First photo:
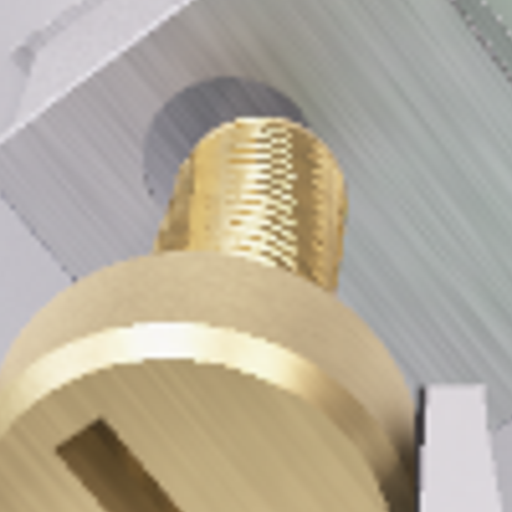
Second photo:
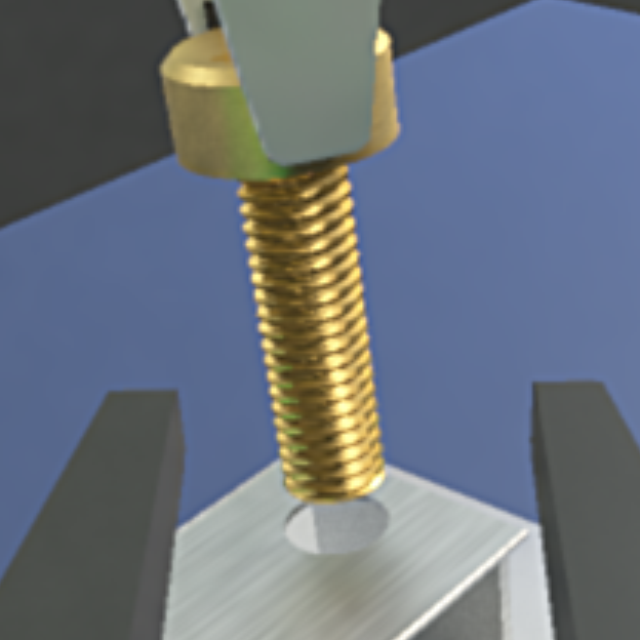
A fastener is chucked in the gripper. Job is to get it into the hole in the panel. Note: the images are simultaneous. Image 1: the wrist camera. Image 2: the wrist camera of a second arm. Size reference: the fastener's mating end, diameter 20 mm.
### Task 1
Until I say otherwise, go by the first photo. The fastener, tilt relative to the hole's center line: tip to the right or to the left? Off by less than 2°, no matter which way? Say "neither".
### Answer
right
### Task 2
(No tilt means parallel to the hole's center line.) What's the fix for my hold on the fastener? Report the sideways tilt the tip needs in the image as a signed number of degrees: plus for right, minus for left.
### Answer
-5°
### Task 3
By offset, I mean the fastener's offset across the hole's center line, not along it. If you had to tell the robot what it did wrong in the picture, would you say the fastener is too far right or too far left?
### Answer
I'd say it's too far right.
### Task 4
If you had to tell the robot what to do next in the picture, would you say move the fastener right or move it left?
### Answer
I'd say move it left.
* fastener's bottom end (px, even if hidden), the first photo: (262, 195)
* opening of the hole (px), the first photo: (229, 161)
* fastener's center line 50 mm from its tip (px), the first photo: (220, 376)
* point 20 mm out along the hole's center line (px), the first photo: (229, 218)
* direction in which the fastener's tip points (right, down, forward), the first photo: [-0.01, -0.38, 0.92]
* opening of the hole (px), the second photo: (336, 522)
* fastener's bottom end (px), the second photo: (335, 480)
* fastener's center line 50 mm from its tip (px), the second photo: (300, 234)
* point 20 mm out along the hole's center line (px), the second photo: (326, 438)
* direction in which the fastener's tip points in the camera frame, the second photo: [0.11, 0.86, 0.50]
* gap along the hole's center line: 12.6 mm
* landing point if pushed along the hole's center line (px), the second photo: (341, 532)
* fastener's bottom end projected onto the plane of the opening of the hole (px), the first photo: (261, 160)
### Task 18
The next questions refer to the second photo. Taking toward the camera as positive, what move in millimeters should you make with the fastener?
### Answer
-3.8 mm
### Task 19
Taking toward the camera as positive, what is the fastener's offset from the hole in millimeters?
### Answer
3.8 mm
